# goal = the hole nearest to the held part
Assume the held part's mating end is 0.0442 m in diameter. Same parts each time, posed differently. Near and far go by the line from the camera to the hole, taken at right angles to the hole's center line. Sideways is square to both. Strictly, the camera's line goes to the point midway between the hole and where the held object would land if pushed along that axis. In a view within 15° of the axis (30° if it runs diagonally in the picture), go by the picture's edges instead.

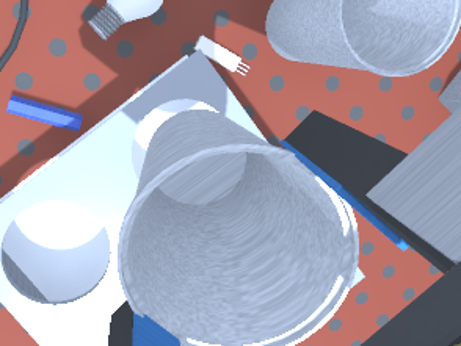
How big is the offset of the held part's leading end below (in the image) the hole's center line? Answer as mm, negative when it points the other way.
-2.3

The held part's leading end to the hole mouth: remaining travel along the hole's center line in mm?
Can't tell exactly when looking along the axis: roughly 23 to 45 mm. A side view would help.

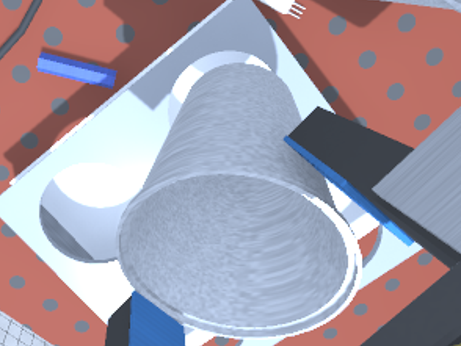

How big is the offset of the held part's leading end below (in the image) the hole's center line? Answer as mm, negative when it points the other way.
-3.7

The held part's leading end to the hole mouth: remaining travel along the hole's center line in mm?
Can't tell exactly from this far: roughly 14 to 35 mm. A closer look would help.

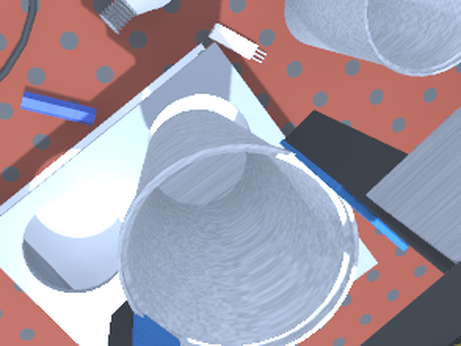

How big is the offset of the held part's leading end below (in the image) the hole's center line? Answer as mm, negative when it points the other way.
-3.5

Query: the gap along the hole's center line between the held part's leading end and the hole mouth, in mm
32.4

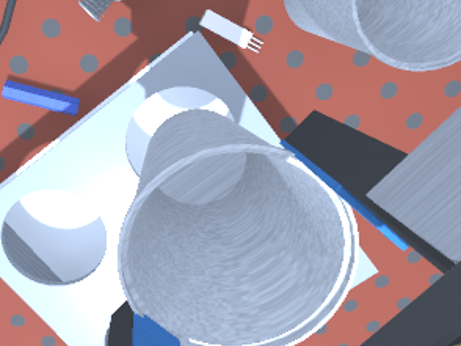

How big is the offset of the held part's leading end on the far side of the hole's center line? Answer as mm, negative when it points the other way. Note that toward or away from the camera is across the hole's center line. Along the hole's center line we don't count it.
2.1

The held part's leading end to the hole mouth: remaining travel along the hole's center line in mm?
Can't tell exactly from this far: roughly 12 to 33 mm. A closer look would help.

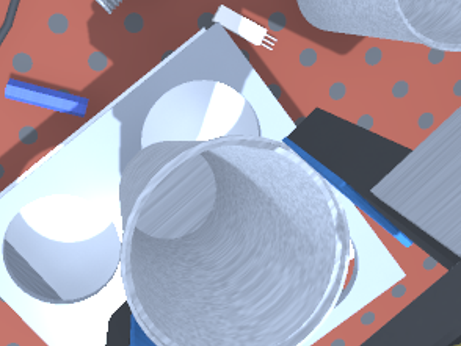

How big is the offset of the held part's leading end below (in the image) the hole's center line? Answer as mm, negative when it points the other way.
19.9

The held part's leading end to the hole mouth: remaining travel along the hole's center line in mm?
Can't tell exactly from this far: roughly 2 to 21 mm. A closer look would help.

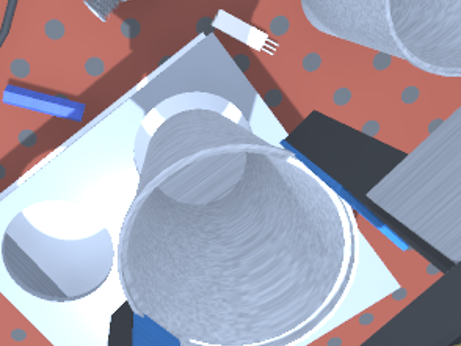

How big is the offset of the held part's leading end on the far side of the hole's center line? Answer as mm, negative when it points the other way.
0.0

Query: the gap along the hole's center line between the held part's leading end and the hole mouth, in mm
10.4

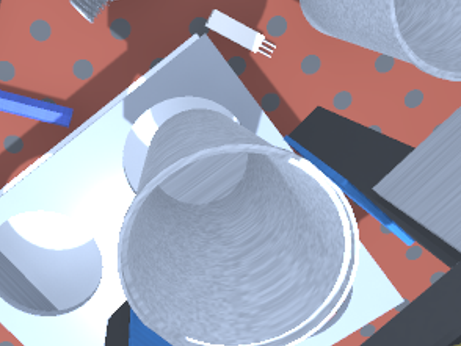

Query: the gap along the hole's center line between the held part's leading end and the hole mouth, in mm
0.3

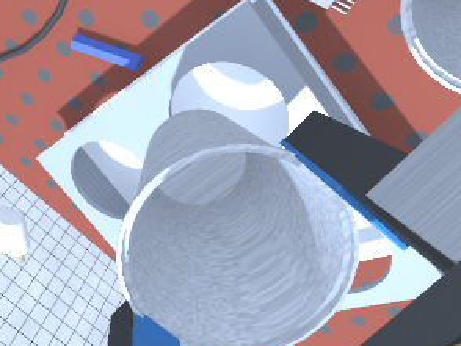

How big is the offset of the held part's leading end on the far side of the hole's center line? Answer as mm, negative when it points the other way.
11.1

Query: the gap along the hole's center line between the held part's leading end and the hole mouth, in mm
21.9
